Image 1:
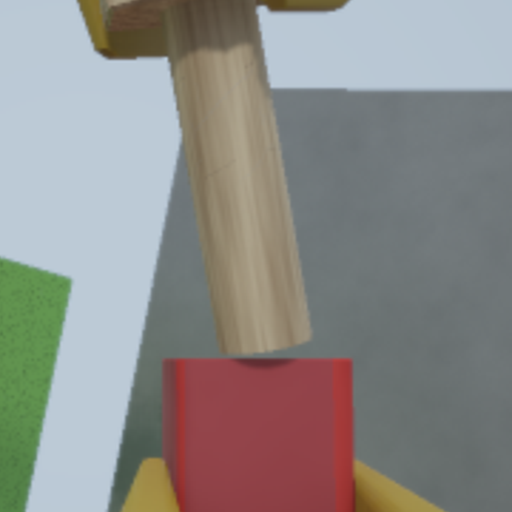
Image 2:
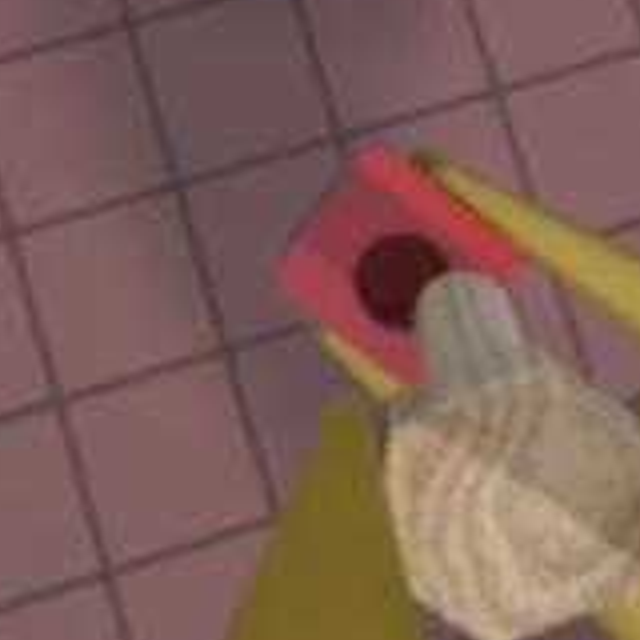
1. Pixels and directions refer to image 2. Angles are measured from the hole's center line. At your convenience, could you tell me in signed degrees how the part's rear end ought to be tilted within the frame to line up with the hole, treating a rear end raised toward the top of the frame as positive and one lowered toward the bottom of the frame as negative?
+13°

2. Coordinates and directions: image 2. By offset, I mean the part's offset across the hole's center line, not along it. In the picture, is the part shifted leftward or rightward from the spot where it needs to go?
It's shifted rightward.

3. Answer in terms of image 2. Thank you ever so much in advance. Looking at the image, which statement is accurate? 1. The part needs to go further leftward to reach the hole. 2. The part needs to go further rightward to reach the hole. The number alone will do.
1

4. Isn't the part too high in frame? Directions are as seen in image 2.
No

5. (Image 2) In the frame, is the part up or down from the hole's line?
It's down from the line in the frame.

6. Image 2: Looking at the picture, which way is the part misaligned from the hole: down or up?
Down
